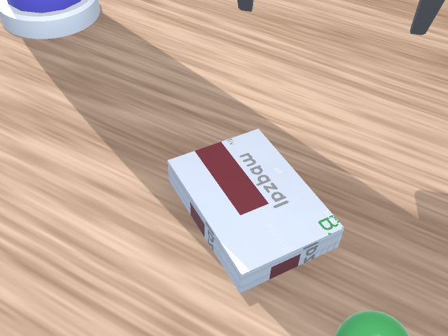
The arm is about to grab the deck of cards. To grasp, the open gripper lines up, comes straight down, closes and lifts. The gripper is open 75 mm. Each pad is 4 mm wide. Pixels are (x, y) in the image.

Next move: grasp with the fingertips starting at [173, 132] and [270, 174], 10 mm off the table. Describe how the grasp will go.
A finger hits the deck of cards on the way in.
